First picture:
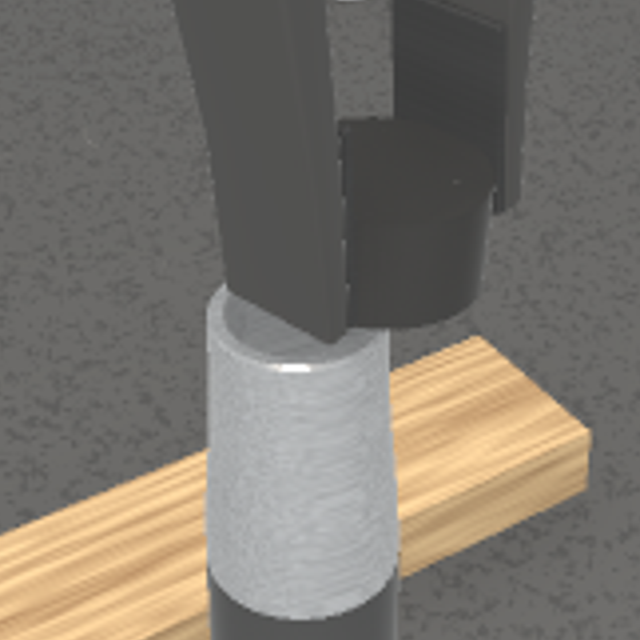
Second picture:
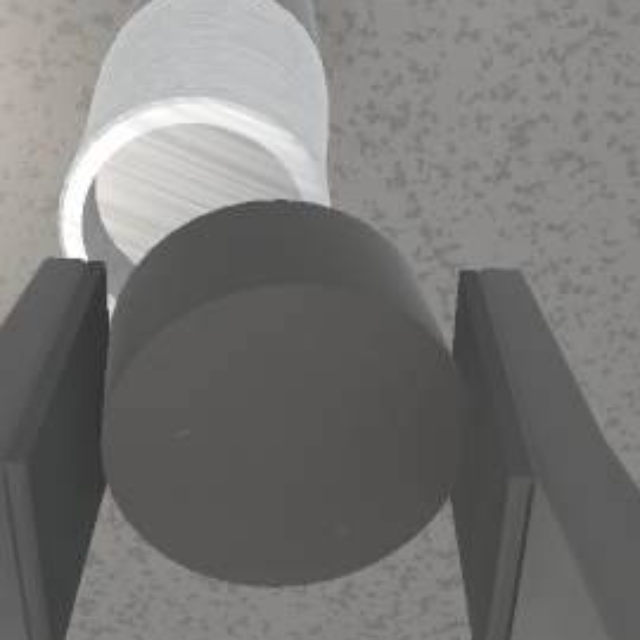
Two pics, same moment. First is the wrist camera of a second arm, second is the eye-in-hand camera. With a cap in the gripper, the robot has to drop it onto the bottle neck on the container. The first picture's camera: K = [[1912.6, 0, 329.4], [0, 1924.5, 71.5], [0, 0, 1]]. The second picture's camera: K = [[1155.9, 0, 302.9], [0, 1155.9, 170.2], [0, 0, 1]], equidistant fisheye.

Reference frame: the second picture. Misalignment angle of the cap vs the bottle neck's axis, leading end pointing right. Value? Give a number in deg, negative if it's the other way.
-5
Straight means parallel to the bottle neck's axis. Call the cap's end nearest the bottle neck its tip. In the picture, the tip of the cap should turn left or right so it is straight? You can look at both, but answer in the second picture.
right
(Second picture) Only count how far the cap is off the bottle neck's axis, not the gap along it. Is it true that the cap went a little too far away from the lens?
Yes
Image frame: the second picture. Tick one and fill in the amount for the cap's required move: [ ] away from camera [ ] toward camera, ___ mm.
Toward camera, 8.8 mm
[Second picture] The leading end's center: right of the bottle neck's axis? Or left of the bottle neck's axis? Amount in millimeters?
Right, 8.3 mm
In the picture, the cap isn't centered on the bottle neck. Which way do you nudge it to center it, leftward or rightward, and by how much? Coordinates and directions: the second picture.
Leftward, 8.3 mm
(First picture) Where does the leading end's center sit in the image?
(377, 270)
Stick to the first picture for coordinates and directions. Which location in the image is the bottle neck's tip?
(298, 310)
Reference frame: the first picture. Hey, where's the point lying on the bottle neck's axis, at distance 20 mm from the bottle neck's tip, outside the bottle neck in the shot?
(296, 200)
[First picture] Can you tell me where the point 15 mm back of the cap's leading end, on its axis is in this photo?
(384, 183)
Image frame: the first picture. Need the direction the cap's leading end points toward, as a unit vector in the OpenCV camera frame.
[-0.06, 0.89, 0.45]
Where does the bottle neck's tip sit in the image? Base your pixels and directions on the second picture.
(194, 231)
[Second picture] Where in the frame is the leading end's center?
(270, 347)
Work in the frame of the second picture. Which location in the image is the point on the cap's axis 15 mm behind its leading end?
(285, 432)
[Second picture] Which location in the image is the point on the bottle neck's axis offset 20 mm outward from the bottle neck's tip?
(181, 324)
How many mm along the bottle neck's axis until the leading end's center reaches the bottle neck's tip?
7.5 mm
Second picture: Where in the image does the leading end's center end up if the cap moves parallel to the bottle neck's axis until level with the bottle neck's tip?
(270, 312)
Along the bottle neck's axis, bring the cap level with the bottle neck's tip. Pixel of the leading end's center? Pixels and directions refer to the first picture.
(377, 311)
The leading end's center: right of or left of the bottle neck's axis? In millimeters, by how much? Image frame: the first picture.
Right, 12.1 mm
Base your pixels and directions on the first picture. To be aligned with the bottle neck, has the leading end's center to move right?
No
